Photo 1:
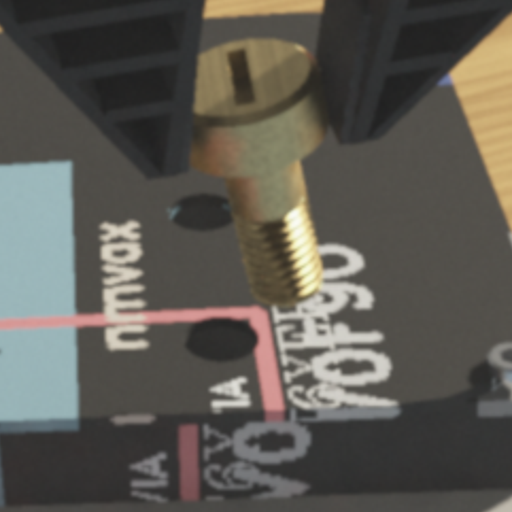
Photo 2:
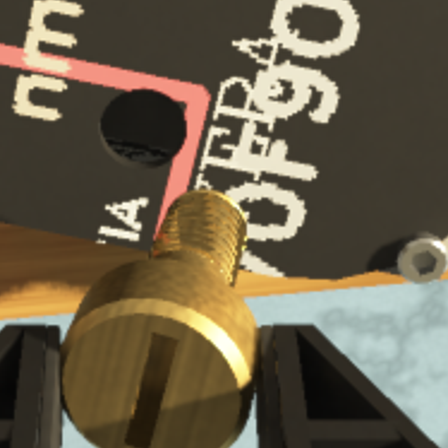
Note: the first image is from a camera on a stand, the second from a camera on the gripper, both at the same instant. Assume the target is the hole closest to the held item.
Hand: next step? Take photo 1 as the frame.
Swing the held item's tail end 10 deg right and 4 deg to the far side, pivoting on its leading end. Move the held item 7.2 mm left and 3.2 mm to the far side. Then guide it straight in.
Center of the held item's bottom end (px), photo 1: (287, 285)
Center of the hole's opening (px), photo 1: (220, 338)
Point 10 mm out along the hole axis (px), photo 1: (220, 266)
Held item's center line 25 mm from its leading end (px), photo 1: (244, 94)
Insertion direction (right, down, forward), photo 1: [0.11, 0.83, 0.54]
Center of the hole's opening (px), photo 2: (143, 129)
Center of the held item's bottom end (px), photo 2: (206, 225)
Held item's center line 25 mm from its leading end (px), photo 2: (156, 376)
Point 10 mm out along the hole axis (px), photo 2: (142, 173)
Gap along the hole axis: 9.8 mm
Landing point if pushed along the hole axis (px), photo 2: (202, 179)
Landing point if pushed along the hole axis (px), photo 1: (286, 357)
